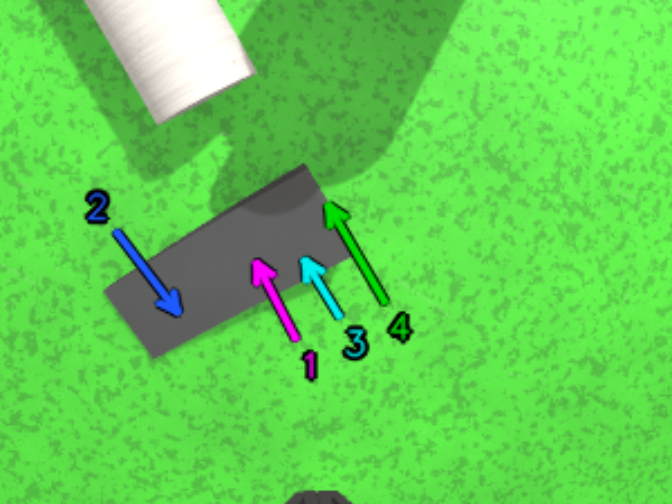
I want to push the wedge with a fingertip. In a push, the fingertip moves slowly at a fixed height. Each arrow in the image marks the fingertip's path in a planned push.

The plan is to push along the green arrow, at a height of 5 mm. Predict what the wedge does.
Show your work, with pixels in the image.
The push goes from (384, 302) to (328, 206).
In the image, it goes mostly up.
The center of mass is at (250, 251).
The push's line passes right of the center of mass.
Pushing up, right of the center of mass, turns it counterclockwise.
Answer: It slides, and turns counterclockwise by about 25° (seen from above).
